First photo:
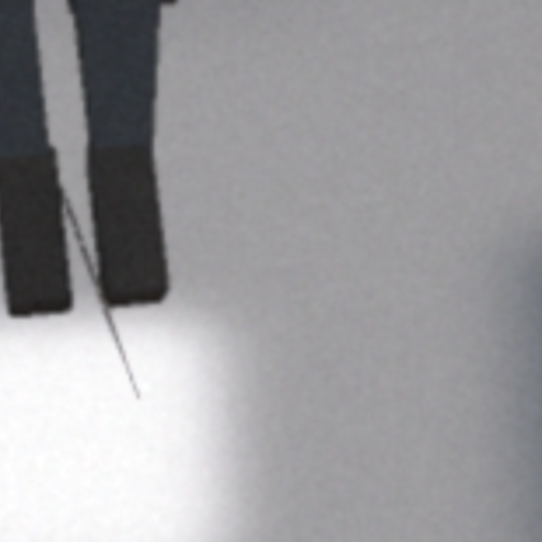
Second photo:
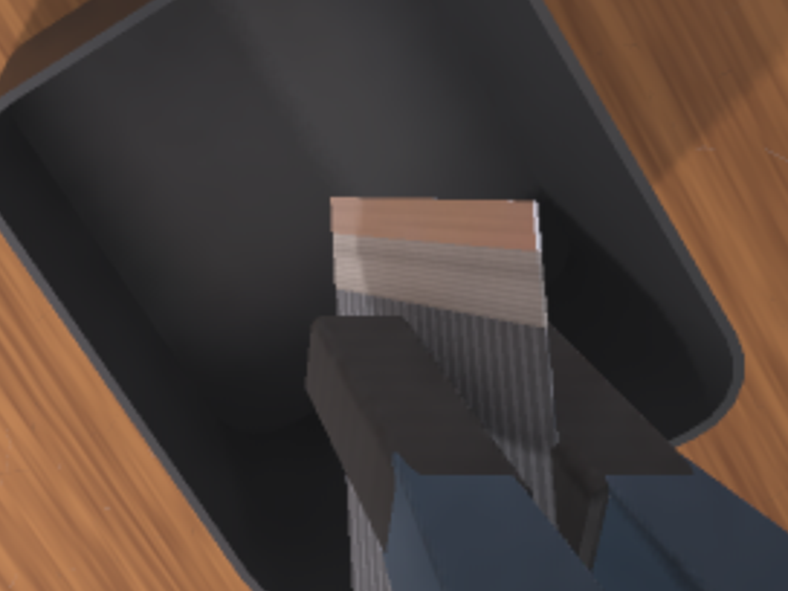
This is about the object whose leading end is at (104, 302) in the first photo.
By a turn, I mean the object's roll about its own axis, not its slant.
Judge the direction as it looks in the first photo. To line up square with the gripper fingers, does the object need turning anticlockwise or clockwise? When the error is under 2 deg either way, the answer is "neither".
clockwise
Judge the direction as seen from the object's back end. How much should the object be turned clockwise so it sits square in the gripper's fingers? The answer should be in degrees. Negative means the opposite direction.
-15
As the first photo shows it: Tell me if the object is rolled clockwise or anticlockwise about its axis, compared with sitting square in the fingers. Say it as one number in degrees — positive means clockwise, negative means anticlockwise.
-15
